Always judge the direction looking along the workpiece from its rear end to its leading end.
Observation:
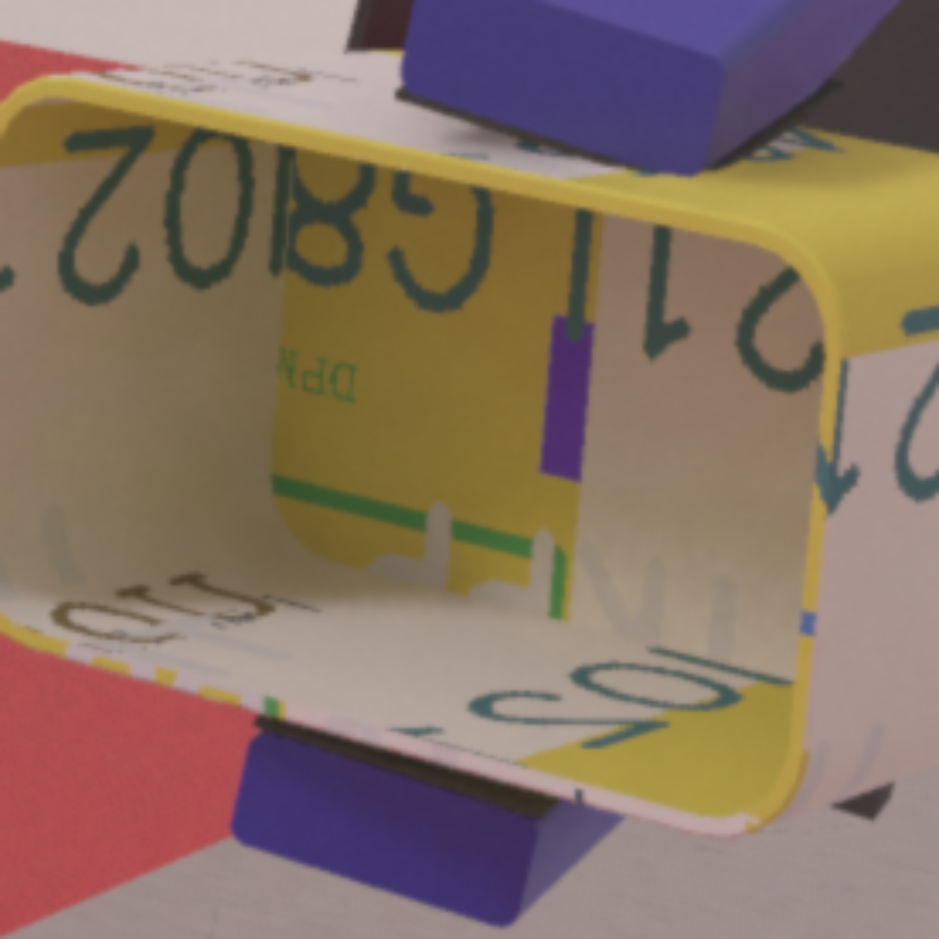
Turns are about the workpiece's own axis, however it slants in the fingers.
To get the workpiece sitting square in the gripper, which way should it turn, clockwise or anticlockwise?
Anticlockwise
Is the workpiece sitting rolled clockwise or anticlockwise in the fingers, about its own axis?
Clockwise
